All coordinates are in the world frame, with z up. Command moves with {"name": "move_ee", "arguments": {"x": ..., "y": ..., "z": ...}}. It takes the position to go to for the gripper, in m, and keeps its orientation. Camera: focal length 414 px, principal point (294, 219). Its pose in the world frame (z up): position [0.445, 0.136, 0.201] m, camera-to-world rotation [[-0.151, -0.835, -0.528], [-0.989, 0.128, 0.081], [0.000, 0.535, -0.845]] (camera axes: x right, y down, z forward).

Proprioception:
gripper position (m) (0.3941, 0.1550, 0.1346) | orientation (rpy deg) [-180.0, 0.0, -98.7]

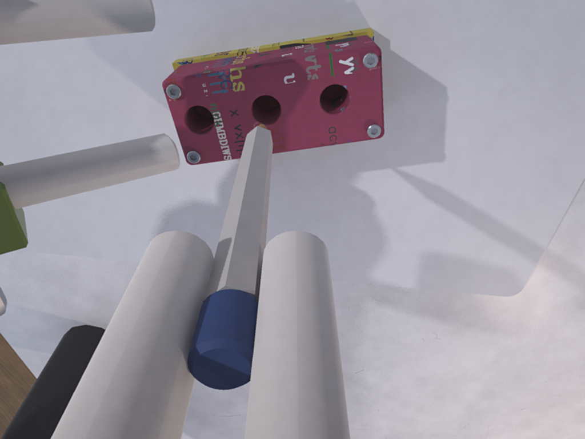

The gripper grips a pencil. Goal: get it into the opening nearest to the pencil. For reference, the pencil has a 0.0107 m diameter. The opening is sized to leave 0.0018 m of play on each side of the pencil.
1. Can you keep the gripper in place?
{"name": "move_ee", "arguments": {"x": 0.3941, "y": 0.1550, "z": 0.1346}}
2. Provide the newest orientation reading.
[-180.0, 0.0, -98.7]
